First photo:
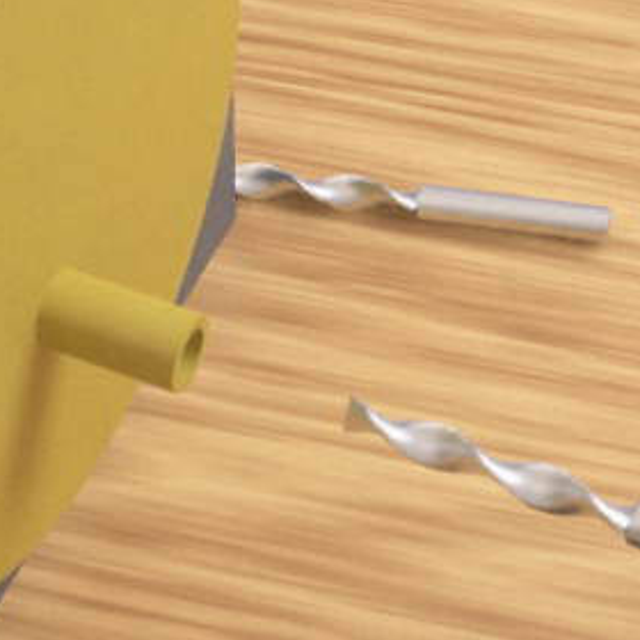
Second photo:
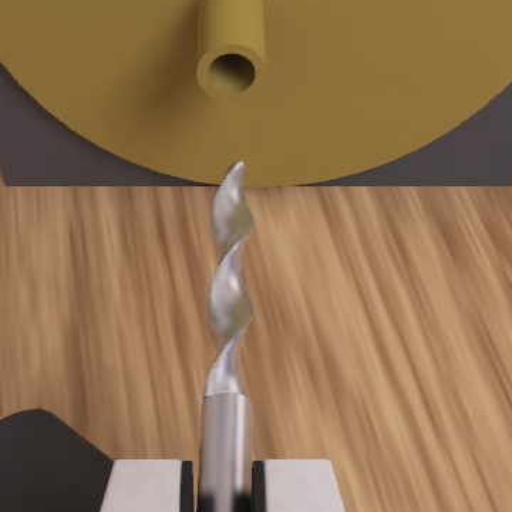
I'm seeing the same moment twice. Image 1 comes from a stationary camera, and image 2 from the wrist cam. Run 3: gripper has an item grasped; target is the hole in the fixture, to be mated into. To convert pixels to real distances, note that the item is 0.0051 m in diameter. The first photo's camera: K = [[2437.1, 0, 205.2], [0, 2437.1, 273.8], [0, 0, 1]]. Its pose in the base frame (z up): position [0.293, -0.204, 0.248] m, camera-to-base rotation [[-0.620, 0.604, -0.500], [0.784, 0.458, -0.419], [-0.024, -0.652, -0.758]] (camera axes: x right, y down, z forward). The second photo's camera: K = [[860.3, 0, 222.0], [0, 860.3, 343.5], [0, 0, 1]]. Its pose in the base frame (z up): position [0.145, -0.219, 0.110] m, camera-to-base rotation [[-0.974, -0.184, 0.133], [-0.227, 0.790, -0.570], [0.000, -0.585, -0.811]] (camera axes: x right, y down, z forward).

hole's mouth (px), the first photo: [190, 354]
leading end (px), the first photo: [348, 412]
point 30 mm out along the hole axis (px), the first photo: [445, 444]
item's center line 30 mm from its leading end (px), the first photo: [610, 512]
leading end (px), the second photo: [233, 175]
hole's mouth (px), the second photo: [231, 74]
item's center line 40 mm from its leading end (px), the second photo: [225, 472]
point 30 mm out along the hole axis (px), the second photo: [233, 240]
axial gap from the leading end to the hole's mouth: 19 mm
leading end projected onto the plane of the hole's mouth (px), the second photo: [232, 78]
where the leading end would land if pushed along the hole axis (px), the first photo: [191, 357]
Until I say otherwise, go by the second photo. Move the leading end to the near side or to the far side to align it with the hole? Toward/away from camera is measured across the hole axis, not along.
near side
